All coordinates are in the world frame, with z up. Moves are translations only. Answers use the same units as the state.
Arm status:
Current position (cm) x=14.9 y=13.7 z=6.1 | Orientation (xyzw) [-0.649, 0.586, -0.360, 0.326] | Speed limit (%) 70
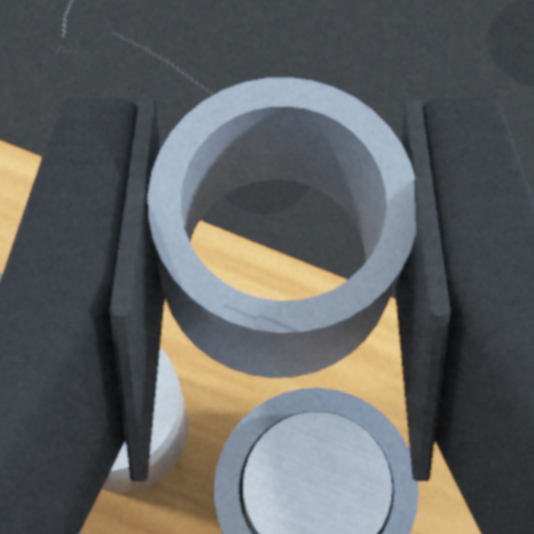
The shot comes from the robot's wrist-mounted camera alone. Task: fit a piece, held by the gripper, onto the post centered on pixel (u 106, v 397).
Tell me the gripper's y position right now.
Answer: 13.7 cm

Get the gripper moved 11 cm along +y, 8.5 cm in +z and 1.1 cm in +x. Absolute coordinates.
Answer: x=16.0 y=24.7 z=14.6
